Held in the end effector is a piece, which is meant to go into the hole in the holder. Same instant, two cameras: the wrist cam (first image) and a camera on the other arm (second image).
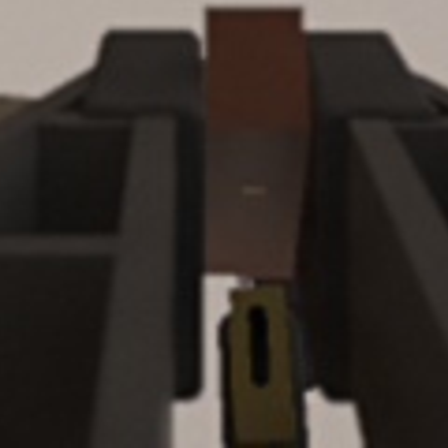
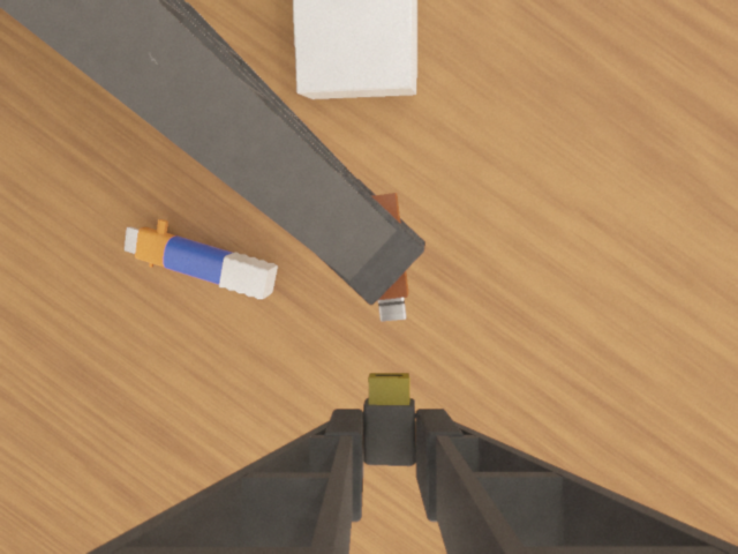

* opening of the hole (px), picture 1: (259, 345)
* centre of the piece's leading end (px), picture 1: (243, 249)
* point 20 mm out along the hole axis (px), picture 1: (250, 236)
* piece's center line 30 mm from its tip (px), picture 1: (254, 88)
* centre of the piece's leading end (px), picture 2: (393, 319)
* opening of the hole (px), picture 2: (389, 375)
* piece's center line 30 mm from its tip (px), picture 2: (379, 209)
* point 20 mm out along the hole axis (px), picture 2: (388, 302)
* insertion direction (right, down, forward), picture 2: [0.02, 1.00, 0.10]
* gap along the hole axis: 15.3 mm
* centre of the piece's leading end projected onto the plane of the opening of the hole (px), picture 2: (394, 374)
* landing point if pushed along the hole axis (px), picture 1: (250, 331)
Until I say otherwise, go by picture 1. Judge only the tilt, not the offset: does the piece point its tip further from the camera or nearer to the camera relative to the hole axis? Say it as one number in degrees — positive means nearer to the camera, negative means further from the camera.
-6
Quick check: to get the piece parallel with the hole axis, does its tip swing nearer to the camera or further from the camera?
nearer
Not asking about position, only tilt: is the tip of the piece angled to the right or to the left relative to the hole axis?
left
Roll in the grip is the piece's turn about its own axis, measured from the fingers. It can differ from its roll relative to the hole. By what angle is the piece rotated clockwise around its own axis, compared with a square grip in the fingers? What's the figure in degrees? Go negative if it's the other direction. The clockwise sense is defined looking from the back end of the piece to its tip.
0
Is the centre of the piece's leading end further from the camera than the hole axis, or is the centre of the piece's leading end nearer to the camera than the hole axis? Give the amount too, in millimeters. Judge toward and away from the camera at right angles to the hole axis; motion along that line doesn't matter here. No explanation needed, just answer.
further, 1.3 mm
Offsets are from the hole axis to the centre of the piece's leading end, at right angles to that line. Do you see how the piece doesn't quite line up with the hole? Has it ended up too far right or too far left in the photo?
It's ended up too far left.
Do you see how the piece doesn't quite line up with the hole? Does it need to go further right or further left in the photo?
It needs to go further right.
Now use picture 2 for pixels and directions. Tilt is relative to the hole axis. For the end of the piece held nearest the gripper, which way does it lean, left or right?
left
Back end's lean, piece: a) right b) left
b
